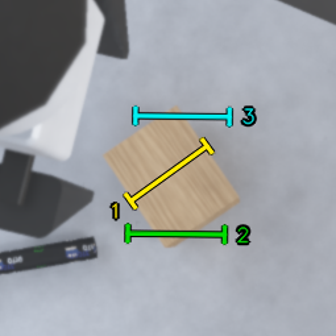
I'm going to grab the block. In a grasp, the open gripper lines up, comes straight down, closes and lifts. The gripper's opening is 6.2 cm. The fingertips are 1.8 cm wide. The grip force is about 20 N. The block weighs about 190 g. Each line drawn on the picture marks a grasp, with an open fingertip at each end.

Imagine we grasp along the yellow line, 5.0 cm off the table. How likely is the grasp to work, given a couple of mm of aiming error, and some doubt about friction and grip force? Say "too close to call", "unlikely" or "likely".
likely
